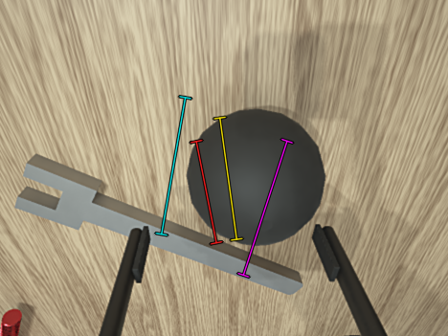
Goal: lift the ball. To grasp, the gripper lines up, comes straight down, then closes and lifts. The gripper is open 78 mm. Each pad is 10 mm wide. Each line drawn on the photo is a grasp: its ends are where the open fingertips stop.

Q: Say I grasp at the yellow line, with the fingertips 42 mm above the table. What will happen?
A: It's held firmly, and lifts cleanly.
